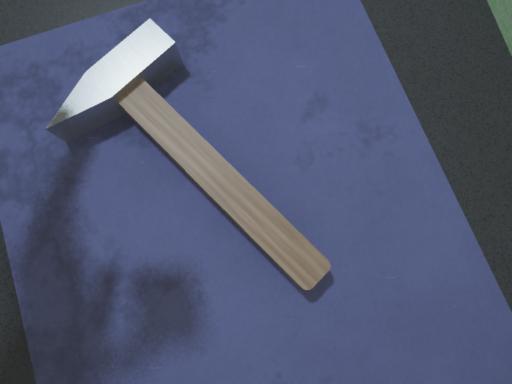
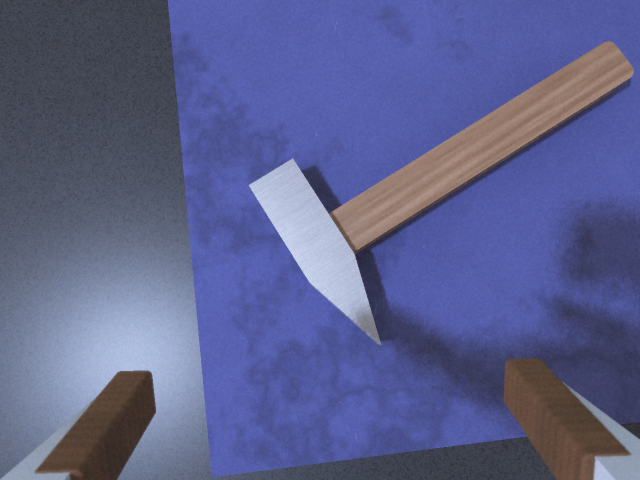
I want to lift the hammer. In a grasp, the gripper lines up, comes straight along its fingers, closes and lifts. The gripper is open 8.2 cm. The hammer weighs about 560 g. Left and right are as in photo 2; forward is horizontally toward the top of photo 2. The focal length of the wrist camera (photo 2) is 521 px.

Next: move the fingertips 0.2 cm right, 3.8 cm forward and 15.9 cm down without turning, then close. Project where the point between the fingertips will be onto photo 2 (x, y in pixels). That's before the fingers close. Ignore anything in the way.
[331, 274]

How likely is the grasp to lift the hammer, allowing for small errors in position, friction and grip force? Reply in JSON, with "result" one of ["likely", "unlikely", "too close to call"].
{"result": "likely"}
